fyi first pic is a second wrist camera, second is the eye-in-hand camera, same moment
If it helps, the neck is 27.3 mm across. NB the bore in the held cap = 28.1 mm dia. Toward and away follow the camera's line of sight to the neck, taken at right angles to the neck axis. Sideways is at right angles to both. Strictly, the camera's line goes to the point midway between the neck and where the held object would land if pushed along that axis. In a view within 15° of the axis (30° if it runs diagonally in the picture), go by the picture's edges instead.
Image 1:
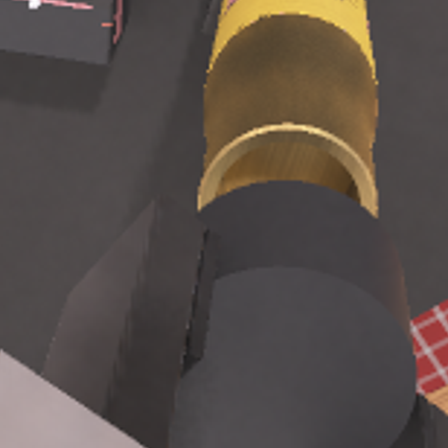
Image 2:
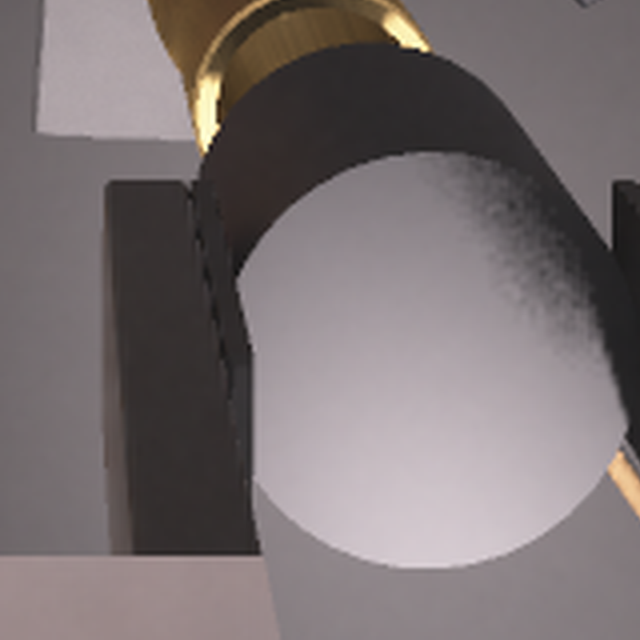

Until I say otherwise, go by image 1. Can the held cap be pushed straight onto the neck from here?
Yes. It's lined up and straight, so push it straight on.
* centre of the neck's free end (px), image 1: [287, 211]
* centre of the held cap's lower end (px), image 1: [282, 289]
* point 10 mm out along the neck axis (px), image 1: [286, 242]
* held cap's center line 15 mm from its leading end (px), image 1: [281, 350]
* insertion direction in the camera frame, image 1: [0.06, -0.58, 0.81]
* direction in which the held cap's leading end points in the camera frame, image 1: [0.05, -0.58, 0.81]
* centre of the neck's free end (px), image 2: [321, 111]
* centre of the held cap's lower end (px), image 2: [368, 215]
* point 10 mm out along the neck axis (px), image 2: [339, 153]
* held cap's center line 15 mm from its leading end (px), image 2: [406, 306]
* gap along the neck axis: 2.3 cm
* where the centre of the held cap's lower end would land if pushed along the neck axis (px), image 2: [321, 109]
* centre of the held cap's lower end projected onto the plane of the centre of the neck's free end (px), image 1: [285, 212]
